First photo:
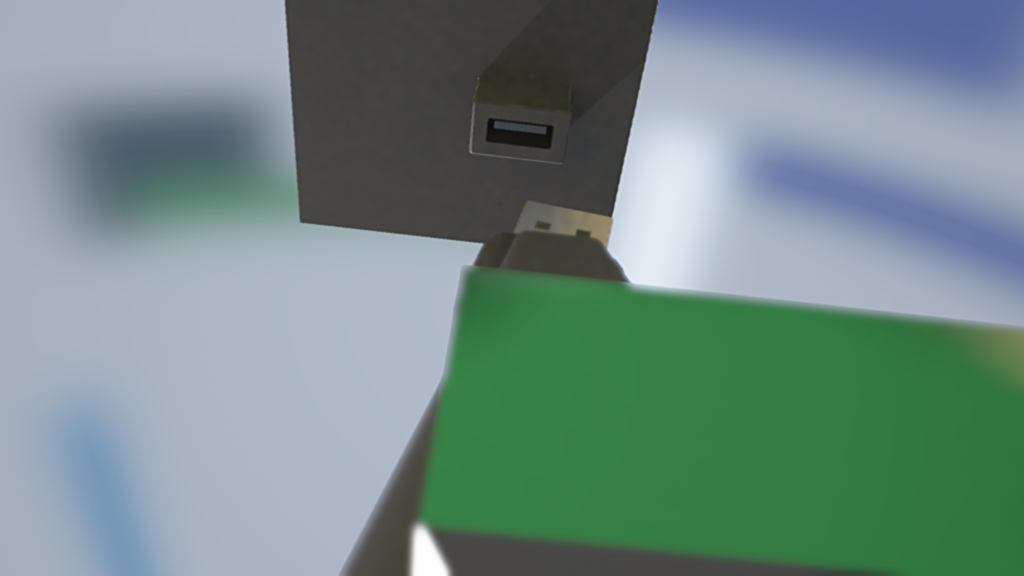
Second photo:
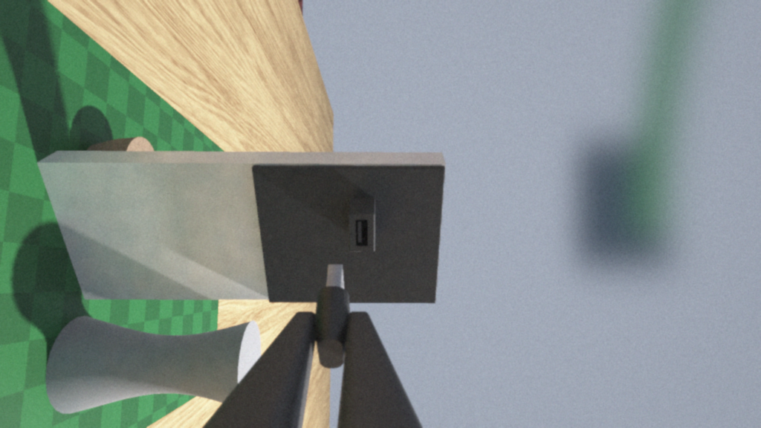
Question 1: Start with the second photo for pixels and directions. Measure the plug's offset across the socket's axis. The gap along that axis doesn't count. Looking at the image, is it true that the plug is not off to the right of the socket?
Yes
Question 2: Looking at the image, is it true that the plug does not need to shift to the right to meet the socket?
No
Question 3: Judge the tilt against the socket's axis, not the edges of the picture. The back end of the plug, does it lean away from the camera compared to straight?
Yes
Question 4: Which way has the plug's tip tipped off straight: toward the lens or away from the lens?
Toward the lens, by 10°.
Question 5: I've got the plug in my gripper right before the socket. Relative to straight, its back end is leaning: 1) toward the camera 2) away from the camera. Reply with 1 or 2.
2
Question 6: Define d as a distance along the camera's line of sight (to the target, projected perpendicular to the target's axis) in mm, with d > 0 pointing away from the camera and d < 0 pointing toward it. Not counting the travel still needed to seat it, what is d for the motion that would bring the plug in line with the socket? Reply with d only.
6.5
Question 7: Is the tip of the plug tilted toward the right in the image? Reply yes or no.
no
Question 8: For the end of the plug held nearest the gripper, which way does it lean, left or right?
right
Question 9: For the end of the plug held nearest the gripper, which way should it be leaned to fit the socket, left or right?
left
